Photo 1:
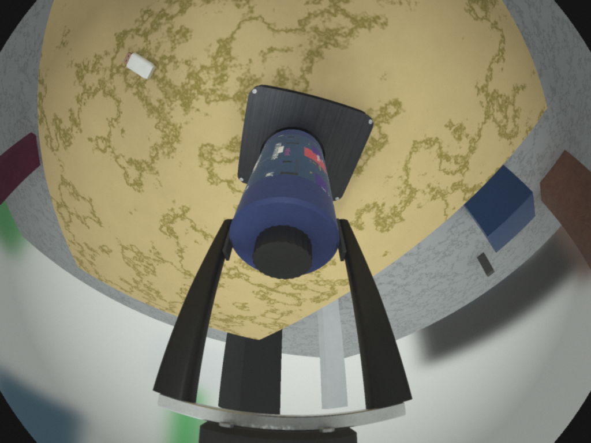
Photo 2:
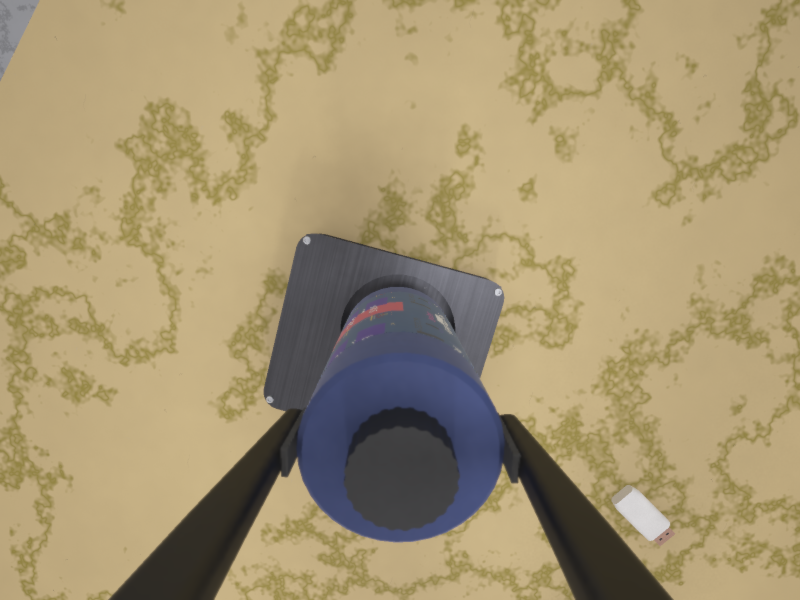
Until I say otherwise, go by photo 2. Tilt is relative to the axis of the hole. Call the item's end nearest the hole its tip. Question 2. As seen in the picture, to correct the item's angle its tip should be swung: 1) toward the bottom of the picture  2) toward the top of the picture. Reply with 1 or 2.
1
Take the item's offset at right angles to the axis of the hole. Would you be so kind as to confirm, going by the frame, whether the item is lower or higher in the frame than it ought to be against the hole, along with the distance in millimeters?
Lower, 2.8 mm
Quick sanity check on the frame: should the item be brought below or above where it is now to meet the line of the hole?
Above
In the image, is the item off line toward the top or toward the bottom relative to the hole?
Toward the bottom
